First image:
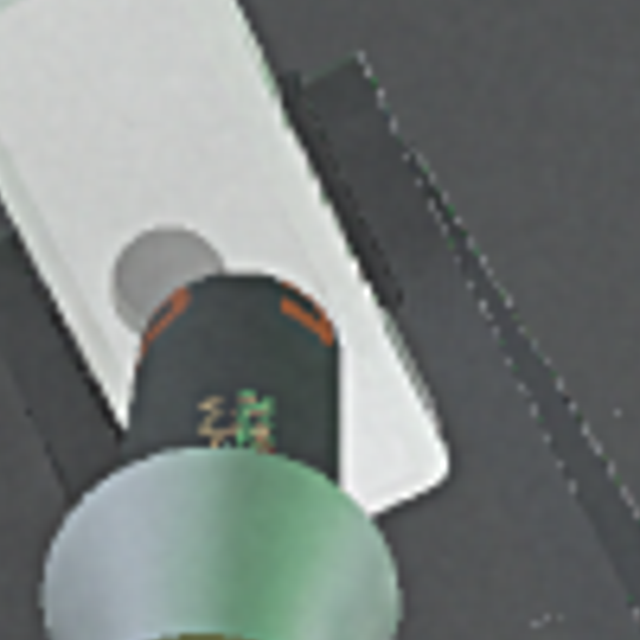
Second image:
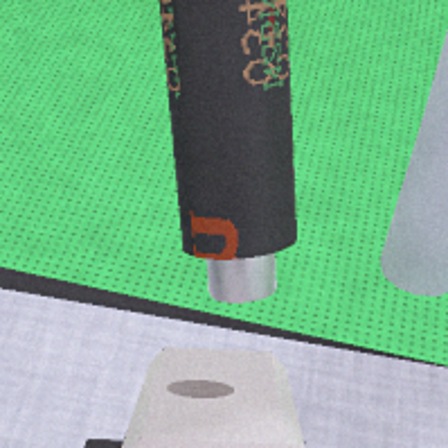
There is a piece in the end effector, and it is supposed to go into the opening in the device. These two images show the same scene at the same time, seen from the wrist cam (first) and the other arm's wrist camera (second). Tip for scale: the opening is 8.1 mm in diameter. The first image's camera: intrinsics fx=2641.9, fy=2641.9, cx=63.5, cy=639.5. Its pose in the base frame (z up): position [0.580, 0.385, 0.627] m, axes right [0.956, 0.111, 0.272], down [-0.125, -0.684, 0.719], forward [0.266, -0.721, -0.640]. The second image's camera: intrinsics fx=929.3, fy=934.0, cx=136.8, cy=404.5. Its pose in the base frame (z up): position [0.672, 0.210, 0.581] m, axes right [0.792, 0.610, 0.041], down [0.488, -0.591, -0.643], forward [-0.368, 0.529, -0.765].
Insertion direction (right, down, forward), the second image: [-0.02, 0.96, 0.28]
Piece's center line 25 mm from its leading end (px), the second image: (226, 56)
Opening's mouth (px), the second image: (200, 388)
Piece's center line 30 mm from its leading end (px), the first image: (223, 563)
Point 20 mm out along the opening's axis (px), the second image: (206, 217)

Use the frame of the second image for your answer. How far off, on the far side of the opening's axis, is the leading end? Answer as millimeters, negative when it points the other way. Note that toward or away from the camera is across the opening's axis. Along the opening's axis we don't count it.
-2.1
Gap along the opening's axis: 12.0 mm
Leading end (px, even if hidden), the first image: (242, 327)
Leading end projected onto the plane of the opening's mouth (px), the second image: (237, 395)

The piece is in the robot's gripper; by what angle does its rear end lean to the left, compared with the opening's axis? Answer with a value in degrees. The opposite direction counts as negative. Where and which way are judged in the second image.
7

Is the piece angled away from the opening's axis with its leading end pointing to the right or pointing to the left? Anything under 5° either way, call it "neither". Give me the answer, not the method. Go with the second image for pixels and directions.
Right
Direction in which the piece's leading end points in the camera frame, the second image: [0.11, 0.90, 0.41]
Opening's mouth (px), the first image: (169, 286)
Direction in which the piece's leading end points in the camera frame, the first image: [0.09, -0.52, 0.85]
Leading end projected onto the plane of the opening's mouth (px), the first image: (242, 284)

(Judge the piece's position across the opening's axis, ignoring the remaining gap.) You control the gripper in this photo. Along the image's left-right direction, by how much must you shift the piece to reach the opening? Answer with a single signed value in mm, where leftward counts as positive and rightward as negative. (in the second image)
+4.4 mm

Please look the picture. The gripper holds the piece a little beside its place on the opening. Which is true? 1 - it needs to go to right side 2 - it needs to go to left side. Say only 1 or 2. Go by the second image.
2
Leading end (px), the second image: (242, 292)
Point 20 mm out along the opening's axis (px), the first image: (162, 361)

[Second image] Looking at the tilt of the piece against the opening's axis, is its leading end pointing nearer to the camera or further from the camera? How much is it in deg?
Further, 9°

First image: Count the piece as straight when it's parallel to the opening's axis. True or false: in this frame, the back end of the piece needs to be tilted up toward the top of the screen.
True

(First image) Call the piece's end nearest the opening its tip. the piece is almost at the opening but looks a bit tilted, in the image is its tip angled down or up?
its tip is angled up.
